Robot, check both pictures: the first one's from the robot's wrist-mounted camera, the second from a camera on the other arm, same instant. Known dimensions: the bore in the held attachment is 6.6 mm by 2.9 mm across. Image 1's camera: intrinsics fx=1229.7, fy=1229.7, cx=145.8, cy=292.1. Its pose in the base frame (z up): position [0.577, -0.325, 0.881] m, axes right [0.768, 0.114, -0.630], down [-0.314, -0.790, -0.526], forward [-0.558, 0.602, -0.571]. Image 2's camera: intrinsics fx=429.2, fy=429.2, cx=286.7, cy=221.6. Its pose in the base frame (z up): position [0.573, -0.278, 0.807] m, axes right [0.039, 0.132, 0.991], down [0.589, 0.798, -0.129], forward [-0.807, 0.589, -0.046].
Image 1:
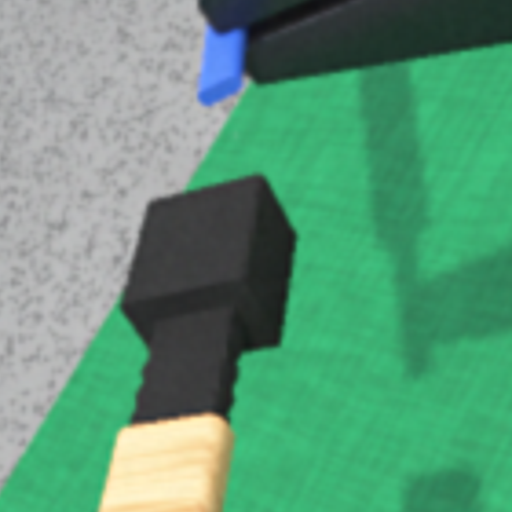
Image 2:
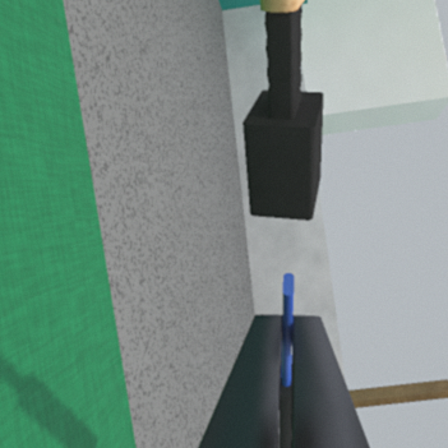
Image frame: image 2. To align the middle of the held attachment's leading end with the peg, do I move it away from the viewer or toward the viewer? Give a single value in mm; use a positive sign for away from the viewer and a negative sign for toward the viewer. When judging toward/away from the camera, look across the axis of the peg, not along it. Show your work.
Image 2: leading end at (287, 195), peg at (288, 283)
Image 1: leading end at (222, 218), peg at (220, 91)
Let g be the gap along the axis, d the offset away from image 2's camera, and s the offset to the right in image 2
s ≈ -0.5 mm
In image 2 it looks 14.7 mm out along the axis: 0.62 g + 0.78 d = 14.7
In image 1 it looks 1.7 mm across the axis (right is positive): -0.79 d - 0.61 s = 1.7
Solving: g = 25.9 mm, d = -1.8 mm
=> +1.8
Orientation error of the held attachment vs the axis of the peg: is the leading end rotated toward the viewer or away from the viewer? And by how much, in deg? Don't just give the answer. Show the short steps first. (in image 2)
If it were straight, the held attachment would be seen about 50° from end-on
It's seen about 57° from end-on
Its tail end leans 57 - 50 = 7° away from the viewer, so its leading end points toward the viewer
=> 7 degrees toward
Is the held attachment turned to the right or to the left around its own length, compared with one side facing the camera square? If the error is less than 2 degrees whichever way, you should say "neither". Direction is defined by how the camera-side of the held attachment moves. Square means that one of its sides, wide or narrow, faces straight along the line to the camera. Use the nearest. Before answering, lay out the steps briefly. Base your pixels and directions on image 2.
Across its leading end, its midline runs from (258, 193) to (317, 197)
Square to the camera, that would run from (257, 196) to (317, 195)
So it's rolled about 10° to the left
=> Left
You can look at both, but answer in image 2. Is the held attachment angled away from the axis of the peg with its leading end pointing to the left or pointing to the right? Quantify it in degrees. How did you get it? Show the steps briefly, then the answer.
Leading end at (287, 195)
20 mm back along its center line: (285, 75)
If it were straight, that would be at (289, 82)
The difference has a component of 4.1 px to the left
At about 7.23 px/mm, that's 4.1 / 7.23 = 0.6 mm
Its tail end leans asin(0.6 / 20) = 2° that way, so its leading end points to the right
=> 2 degrees right
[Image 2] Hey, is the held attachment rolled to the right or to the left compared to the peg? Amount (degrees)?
8 degrees left
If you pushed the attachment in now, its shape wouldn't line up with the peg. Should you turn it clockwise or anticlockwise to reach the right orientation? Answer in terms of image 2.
Turn it anticlockwise.
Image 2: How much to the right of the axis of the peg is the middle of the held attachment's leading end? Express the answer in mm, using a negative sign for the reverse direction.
-0.5
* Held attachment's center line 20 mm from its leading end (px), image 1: (192, 360)
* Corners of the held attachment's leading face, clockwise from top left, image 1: (145, 199), (263, 169), (300, 237), (185, 263)
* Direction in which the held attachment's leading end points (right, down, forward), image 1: [0.19, -0.72, 0.66]
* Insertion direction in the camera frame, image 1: [0.10, -0.66, 0.74]
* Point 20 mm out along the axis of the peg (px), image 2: (290, 214)
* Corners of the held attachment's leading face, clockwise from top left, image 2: (266, 173), (321, 177), (312, 222), (249, 217)
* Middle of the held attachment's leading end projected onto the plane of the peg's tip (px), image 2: (285, 290)
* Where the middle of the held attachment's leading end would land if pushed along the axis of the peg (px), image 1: (234, 88)
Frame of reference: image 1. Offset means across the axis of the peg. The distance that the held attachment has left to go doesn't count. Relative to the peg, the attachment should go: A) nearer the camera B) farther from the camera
B
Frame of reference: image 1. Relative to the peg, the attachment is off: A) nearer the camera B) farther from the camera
A
